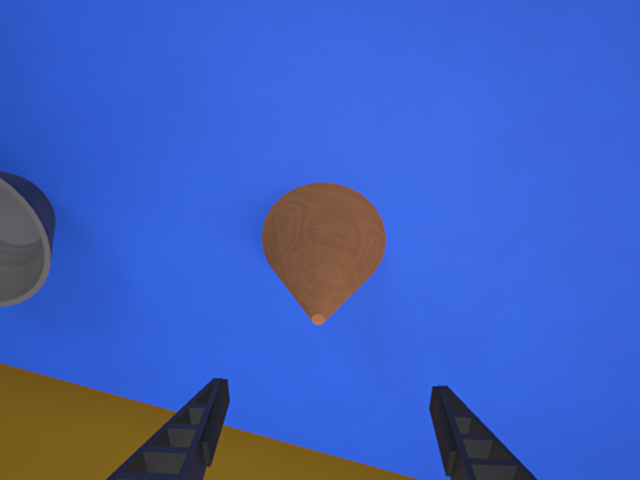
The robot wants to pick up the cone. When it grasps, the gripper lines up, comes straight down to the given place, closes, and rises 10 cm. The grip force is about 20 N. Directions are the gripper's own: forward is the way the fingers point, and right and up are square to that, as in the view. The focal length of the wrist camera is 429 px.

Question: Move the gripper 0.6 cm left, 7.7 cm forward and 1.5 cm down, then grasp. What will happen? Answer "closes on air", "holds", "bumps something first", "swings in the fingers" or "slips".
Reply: holds

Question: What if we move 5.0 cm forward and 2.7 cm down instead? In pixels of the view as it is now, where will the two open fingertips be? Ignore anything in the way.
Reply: (256, 355) and (401, 360)

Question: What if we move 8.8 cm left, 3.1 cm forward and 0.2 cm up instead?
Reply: (35, 323) and (199, 327)
